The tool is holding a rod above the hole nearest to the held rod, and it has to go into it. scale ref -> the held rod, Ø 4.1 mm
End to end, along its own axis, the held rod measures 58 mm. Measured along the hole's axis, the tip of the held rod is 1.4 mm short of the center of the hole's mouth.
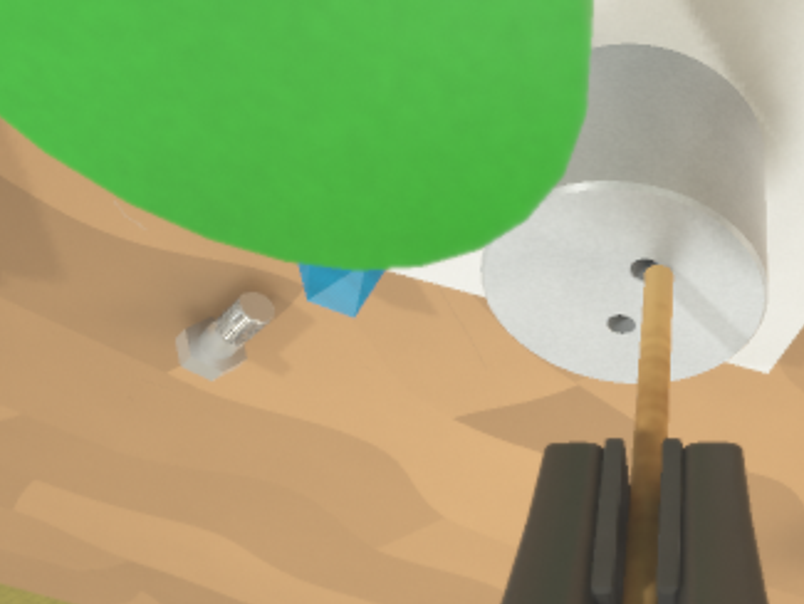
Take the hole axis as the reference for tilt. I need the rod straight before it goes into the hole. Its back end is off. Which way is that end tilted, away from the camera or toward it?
Toward the camera.
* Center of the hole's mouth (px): (646, 271)
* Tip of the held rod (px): (659, 276)
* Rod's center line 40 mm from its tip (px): (646, 519)
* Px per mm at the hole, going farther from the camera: 5.0
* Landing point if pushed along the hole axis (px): (659, 269)
